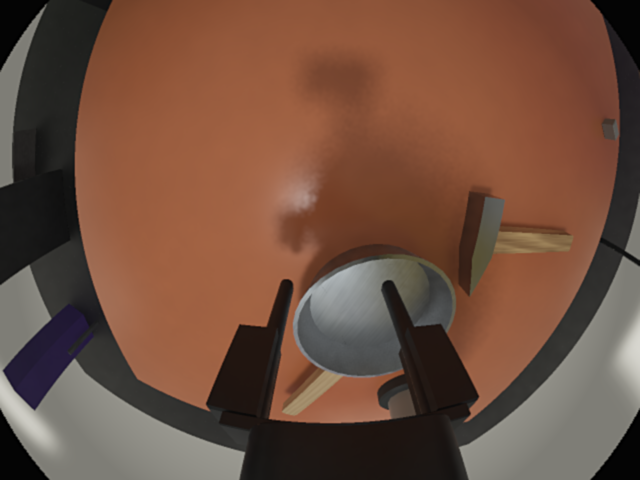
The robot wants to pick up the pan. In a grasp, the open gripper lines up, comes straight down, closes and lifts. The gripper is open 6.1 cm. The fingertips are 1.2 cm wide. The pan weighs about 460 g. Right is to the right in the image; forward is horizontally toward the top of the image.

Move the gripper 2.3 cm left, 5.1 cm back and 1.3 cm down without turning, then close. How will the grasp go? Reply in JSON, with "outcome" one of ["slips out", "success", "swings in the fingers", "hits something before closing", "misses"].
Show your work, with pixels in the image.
Open fingertips: [273, 324] and [343, 326]
Their height above the table: 3.2 cm
Way in: clear.
The fingers overlap it by 0.7 cm from their tips.
Width at the pads: 0.5 cm
Once gripped, the pads press on it about 10° from head-on.
Weight: about 460 g
Center of mass: [367, 320], 6.5 cm horizontally from the middle of where it's gripped
That's more twist than the pads can resist.
Answer: {"outcome": "swings in the fingers"}
